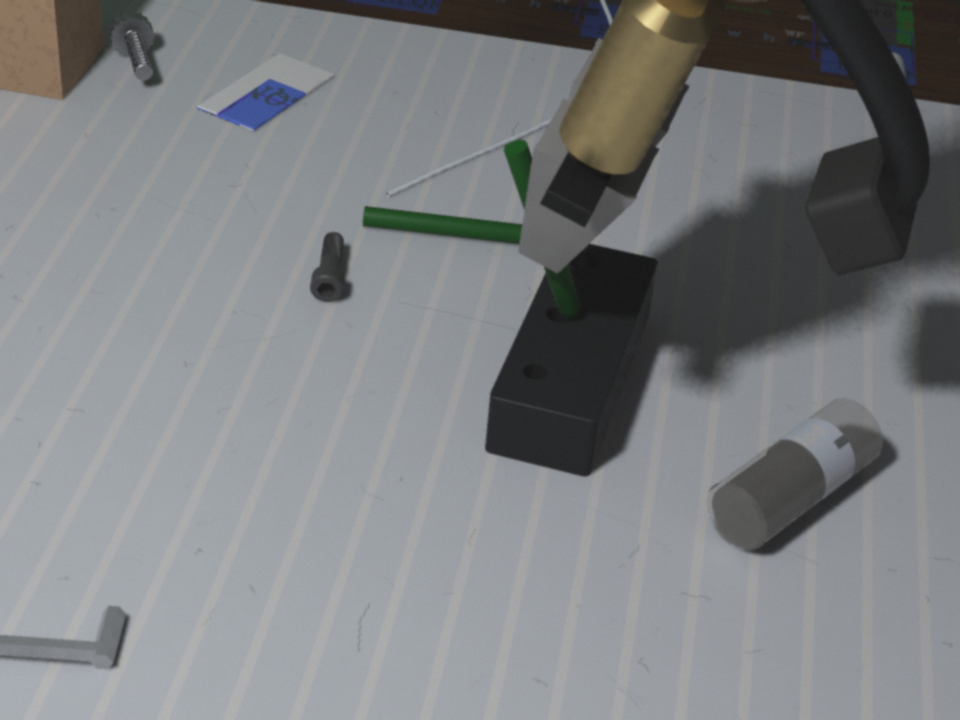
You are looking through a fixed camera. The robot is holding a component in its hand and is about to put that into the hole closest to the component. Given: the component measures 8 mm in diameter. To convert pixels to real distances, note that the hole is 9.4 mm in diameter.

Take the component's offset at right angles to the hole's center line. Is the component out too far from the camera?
No

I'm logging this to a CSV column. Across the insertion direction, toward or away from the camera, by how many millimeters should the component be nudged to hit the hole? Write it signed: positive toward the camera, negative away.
-2.1

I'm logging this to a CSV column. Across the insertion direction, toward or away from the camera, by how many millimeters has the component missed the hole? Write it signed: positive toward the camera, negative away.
2.1

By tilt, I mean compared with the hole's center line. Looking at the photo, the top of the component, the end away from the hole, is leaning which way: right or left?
left

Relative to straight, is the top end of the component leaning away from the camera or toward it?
It leans 5 degrees toward the camera.

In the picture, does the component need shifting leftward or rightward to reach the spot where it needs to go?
It needs shifting leftward.
